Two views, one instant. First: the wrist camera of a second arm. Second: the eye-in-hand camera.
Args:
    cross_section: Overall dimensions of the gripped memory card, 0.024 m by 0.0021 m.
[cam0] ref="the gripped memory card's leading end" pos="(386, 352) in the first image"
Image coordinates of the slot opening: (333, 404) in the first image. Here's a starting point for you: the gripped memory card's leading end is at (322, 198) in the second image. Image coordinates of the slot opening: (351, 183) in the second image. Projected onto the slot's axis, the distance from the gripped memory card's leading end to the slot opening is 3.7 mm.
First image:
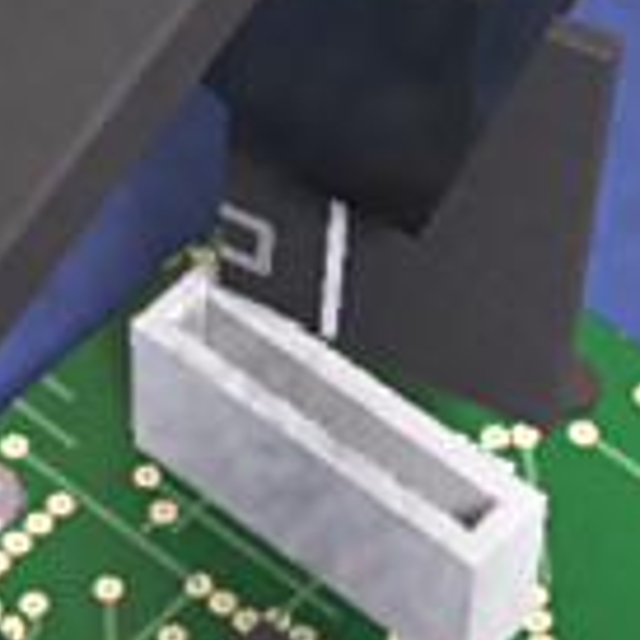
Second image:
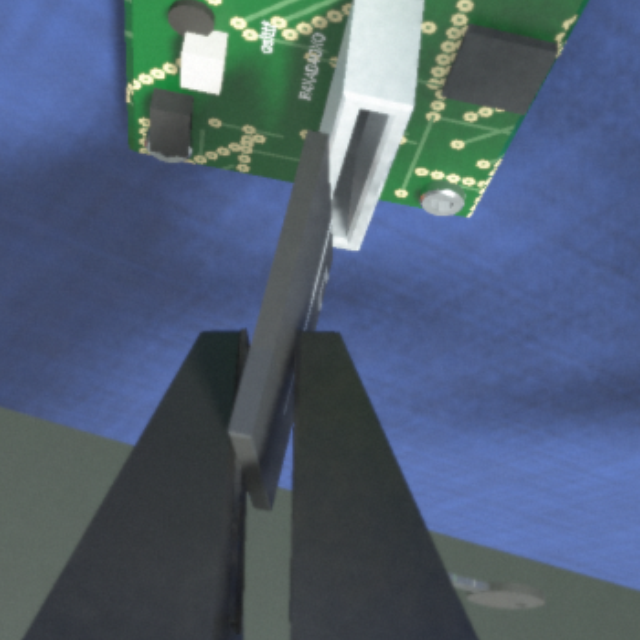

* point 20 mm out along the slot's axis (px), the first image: (342, 202)
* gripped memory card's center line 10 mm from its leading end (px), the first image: (398, 241)
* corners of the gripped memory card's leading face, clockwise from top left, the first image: (233, 269), (562, 419), (547, 440), (217, 288)
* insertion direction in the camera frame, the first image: [0.03, 0.68, 0.73]
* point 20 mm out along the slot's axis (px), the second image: (332, 346)
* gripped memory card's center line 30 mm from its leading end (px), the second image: (256, 458)
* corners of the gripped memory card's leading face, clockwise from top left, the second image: (307, 128), (329, 132), (333, 256), (316, 252)
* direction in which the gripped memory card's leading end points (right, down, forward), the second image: [0.19, -0.92, 0.33]
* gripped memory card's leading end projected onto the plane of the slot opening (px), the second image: (325, 169)
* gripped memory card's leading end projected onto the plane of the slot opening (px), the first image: (384, 388)

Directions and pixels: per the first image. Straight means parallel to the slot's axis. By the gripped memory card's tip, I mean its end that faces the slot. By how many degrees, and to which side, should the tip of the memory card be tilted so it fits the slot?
2° to the right

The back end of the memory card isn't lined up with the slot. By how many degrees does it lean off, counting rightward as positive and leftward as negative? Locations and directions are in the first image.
+2°

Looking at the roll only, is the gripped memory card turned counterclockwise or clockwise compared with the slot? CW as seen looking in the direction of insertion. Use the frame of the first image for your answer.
counterclockwise

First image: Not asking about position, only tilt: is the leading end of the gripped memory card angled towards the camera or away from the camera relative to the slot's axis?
towards

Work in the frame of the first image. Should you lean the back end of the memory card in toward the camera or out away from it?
toward

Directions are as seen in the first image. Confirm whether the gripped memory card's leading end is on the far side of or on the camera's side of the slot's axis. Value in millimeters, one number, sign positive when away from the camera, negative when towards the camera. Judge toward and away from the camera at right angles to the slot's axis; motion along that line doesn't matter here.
+2

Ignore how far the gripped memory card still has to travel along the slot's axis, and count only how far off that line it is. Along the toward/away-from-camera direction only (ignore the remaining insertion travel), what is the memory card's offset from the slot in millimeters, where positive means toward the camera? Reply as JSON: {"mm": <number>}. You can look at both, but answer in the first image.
{"mm": -2}

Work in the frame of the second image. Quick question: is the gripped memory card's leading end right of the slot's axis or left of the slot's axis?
left

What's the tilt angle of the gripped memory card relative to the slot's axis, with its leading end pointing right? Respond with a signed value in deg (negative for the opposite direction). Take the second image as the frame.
+6

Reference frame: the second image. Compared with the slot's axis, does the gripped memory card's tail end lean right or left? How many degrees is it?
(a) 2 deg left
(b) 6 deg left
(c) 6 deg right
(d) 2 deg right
b
